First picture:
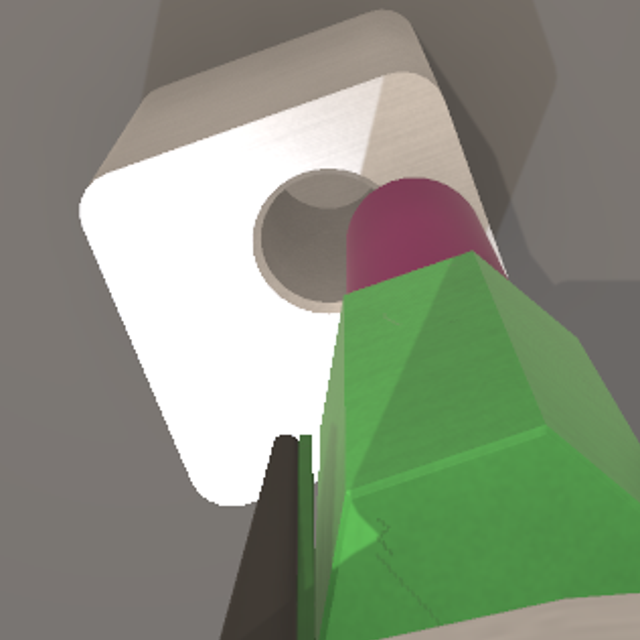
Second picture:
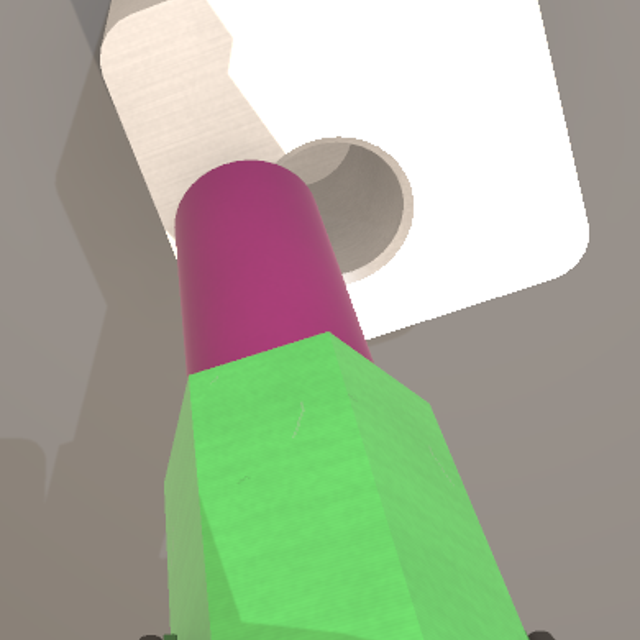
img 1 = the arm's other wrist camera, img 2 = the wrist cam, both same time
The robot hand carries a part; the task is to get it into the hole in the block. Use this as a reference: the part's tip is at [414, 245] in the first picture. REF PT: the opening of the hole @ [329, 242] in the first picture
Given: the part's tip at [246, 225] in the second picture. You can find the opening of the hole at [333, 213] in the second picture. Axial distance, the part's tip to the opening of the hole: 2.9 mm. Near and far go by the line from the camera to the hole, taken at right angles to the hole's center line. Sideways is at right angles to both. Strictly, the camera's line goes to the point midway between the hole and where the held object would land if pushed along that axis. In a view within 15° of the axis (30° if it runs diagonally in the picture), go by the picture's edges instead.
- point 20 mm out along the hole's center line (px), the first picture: [330, 294]
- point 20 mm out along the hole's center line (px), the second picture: [356, 263]
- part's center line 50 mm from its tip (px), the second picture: [289, 422]
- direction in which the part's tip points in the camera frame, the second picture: [-0.03, -0.47, 0.88]
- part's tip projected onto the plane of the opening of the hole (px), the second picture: [245, 218]
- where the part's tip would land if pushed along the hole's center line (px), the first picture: [413, 238]
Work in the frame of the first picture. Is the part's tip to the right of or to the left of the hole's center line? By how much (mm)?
right, 15.1 mm
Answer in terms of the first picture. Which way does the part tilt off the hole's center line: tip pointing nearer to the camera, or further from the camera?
further
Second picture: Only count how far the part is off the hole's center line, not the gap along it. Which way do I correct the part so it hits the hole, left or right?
right
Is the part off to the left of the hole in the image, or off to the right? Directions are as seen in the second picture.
It's off to the left.
